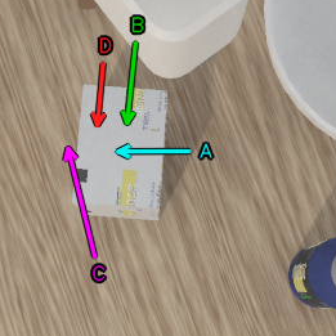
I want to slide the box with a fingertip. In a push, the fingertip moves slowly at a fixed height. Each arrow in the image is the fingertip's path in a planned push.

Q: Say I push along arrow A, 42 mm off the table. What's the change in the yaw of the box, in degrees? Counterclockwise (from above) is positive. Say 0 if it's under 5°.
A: 0
